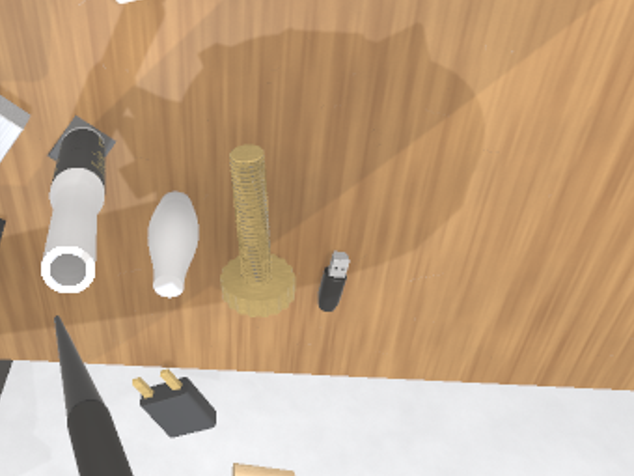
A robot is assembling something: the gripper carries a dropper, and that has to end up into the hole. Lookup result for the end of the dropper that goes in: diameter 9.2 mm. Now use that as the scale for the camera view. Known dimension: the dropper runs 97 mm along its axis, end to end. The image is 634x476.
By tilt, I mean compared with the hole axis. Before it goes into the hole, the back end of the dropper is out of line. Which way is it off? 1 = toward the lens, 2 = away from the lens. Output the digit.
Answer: 1

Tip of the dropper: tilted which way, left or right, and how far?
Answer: 11.5° to the left

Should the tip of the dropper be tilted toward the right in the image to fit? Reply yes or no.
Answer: yes

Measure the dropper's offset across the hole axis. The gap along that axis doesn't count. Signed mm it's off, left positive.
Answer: 1.5 mm

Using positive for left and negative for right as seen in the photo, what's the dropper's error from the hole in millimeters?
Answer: +1.5 mm

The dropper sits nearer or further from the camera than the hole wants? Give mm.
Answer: Further, 10.7 mm.

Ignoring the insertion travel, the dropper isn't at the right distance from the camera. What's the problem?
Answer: It's too far from the camera.
